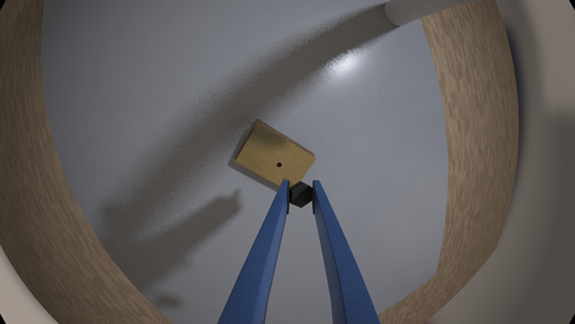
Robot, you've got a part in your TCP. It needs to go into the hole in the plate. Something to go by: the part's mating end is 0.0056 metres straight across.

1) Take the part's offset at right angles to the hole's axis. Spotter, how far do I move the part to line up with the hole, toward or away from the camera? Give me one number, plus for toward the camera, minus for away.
-5.8 mm

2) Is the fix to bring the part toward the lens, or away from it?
Away from the lens, 5.8 mm.

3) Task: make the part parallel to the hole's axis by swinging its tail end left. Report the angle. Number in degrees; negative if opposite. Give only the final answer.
13

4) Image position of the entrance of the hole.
(279, 164)

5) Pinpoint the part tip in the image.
(285, 179)

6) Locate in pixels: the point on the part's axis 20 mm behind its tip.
(295, 188)

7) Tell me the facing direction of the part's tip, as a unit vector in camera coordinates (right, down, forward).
[-0.38, -0.29, 0.88]

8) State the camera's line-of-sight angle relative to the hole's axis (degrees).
21°

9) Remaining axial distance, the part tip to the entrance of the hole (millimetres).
Hard to tell from this far: probably 34 to 58 mm. A closer look would settle it.

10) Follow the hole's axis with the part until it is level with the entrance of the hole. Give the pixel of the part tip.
(278, 159)
